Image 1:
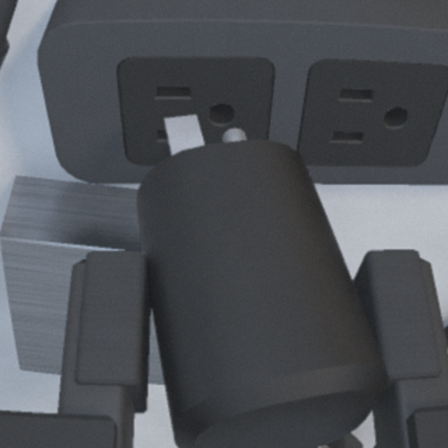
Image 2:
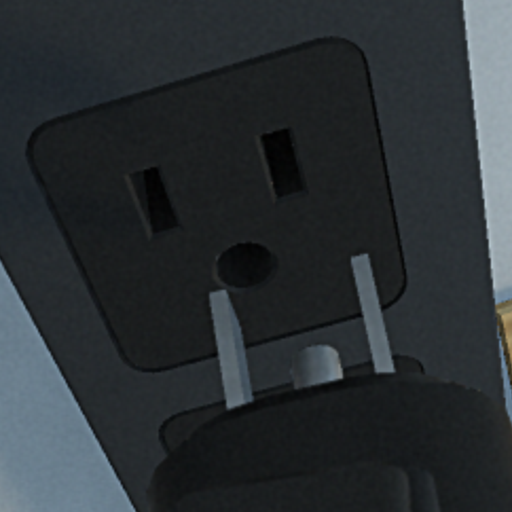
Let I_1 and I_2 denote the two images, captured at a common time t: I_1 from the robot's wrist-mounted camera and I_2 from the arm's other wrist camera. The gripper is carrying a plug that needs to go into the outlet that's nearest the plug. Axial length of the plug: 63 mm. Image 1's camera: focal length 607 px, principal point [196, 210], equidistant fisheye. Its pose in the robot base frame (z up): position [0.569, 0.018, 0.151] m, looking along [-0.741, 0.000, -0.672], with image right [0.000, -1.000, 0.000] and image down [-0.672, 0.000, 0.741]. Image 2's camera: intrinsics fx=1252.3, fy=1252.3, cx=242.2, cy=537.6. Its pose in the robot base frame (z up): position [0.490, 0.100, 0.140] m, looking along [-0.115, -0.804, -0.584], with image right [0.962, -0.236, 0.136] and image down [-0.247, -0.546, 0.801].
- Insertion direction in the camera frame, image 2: [-0.14, -0.80, 0.58]
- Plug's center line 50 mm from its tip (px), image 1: [264, 356]
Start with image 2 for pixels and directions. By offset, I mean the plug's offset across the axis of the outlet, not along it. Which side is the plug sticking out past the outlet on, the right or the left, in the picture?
right
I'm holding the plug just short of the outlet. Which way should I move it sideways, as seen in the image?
Left.
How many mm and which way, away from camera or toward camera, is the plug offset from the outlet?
1.6 mm away from the camera.
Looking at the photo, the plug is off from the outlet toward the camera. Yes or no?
No
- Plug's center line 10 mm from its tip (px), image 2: [320, 413]
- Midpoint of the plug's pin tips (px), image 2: [302, 322]
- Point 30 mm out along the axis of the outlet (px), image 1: [195, 213]
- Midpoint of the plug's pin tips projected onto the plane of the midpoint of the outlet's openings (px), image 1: [204, 98]
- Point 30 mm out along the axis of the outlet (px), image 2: [277, 457]
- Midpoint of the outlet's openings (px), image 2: [231, 225]
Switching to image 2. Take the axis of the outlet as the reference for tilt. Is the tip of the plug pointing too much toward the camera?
Yes
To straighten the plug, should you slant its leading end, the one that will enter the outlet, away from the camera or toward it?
away
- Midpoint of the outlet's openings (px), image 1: [195, 114]
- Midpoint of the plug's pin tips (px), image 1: [205, 138]
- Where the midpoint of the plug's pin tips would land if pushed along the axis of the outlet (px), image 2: [280, 227]
